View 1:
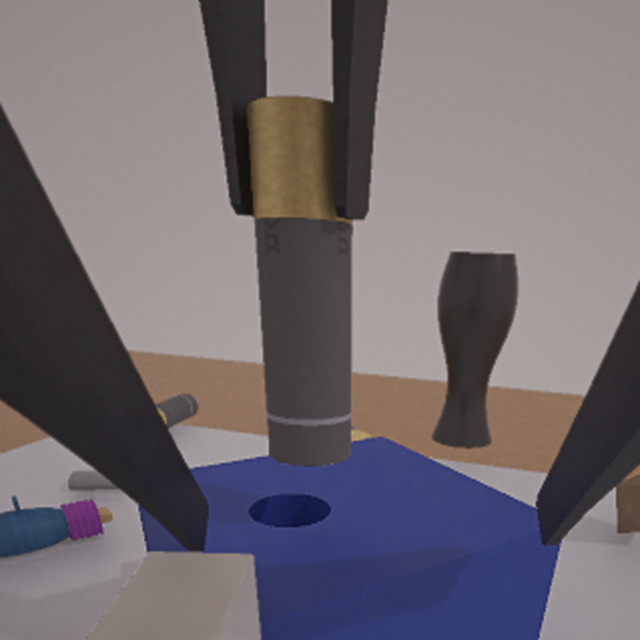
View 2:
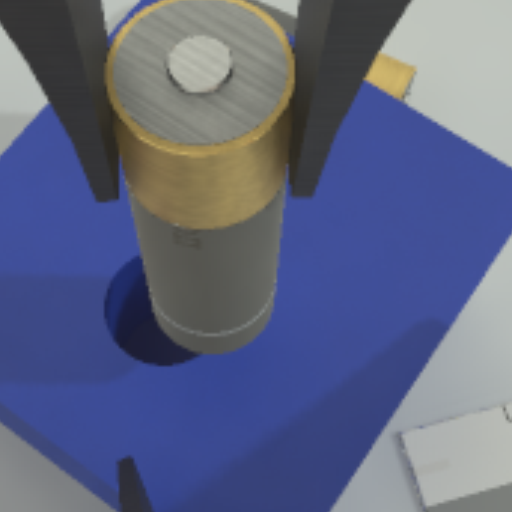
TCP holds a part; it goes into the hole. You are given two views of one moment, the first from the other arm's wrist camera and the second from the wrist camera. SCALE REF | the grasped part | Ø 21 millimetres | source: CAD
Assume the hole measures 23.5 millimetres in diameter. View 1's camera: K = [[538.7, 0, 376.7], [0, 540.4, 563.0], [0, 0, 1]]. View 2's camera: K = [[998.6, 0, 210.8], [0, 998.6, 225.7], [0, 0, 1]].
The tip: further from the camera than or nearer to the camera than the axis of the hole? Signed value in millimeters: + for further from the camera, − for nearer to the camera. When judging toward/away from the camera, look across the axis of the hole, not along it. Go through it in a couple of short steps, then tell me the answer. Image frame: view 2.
View 2: tip at (213,296), hole at (165,306)
View 1: tip at (310,455), hole at (290,509)
Let g be the gap along the axis, d the offset away from view 2's camera, and s the offset to the right in view 2
s ≈ 8.8 mm
In view 2 it looks 0.5 mm out along the axis: 0.31 g + 0.95 d - 0.07 s = 0.5
In view 1 it looks 13.8 mm out along the axis: 0.91 g + 0.37 d - 0.17 s = 13.8
Solving: g = 18.8 mm, d = -5.0 mm
Answer: -5.0
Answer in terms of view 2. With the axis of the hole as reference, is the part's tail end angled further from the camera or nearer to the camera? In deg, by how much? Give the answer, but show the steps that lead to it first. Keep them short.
If it were straight, the part would be seen about 19° from end-on
It's seen about 21° from end-on
Its tail end leans 21 - 19 = 2° further from the camera, so its tip points nearer to the camera
Answer: Further, 2°
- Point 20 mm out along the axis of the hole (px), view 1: (287,441)
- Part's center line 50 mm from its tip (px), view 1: (304,228)
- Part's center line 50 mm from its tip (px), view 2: (205,157)
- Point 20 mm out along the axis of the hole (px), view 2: (160,270)
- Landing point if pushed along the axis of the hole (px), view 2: (213,328)
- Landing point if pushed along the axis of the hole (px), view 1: (312,521)
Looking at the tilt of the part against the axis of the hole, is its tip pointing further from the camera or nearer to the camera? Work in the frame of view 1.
Nearer
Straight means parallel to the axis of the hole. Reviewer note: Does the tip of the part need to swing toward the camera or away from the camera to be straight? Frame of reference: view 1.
The tip needs to swing 2° away from the camera.
